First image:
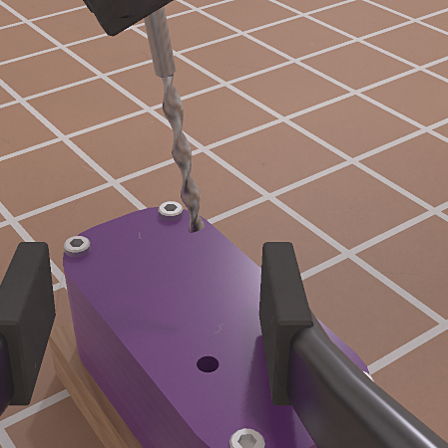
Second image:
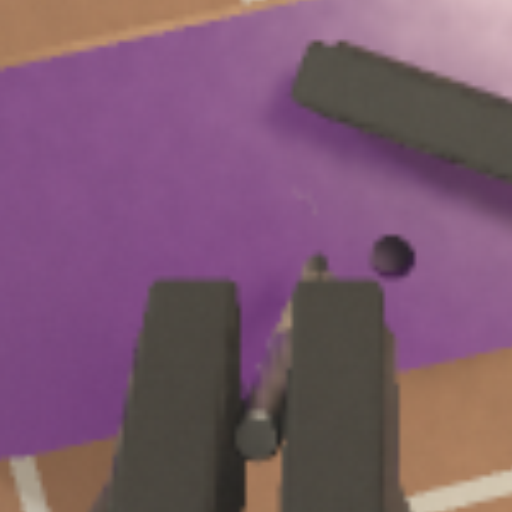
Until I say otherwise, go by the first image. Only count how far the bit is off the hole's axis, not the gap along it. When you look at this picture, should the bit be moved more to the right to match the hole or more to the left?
right

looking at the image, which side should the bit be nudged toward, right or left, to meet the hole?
right

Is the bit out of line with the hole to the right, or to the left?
left

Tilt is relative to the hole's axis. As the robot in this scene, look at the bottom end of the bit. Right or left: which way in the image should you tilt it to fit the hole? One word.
left

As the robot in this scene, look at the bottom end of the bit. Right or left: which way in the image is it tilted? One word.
right

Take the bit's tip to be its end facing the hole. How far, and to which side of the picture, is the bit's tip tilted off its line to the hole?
8° to the right

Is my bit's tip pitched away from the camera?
No.

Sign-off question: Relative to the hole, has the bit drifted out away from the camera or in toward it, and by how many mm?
Out away from the camera, 6.2 mm

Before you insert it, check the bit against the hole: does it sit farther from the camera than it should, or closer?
Farther
